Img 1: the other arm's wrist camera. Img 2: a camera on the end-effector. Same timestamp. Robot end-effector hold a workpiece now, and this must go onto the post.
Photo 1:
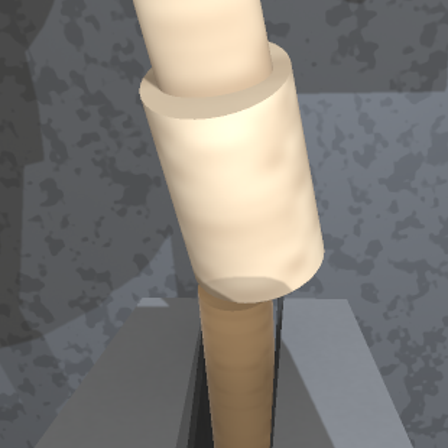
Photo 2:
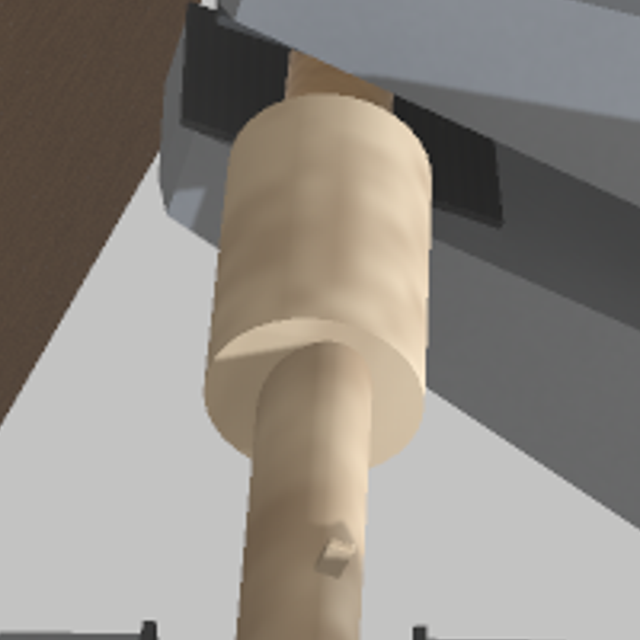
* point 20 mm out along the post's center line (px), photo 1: (220, 87)
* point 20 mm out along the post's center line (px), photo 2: (311, 383)
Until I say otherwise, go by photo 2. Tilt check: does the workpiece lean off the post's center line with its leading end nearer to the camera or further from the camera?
nearer
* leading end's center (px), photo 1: (259, 260)
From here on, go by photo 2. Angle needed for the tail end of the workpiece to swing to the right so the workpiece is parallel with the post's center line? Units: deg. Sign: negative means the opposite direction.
-1
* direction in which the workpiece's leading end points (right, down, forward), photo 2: [0.00, -0.82, 0.57]
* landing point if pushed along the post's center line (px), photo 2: (332, 151)
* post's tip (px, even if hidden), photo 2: (330, 187)
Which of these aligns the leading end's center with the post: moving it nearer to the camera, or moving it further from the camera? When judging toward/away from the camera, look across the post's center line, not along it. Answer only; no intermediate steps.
further
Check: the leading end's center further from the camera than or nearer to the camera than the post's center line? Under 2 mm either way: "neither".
nearer
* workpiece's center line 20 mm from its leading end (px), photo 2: (313, 418)
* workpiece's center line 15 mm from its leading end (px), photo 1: (225, 117)
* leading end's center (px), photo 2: (330, 174)
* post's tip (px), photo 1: (234, 287)
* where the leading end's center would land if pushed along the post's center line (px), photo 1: (260, 283)
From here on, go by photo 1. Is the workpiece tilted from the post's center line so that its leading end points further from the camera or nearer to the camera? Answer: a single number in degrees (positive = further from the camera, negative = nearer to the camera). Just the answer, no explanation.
2
